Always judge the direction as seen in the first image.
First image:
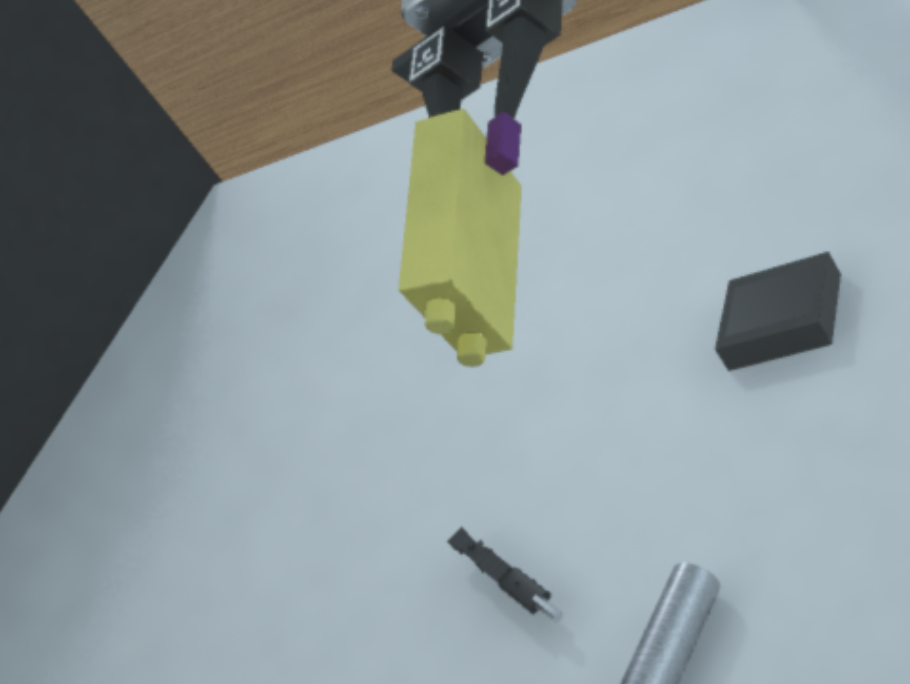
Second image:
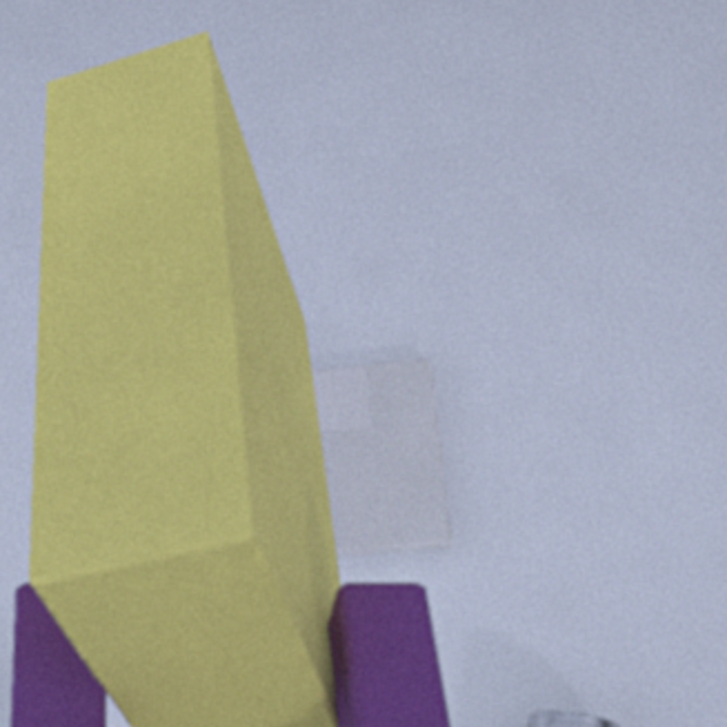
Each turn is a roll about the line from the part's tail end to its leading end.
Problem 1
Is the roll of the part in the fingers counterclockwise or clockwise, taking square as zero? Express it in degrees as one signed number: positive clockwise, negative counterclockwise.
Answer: 20

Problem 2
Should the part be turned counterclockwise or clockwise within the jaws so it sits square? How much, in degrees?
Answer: counterclockwise, 20 degrees
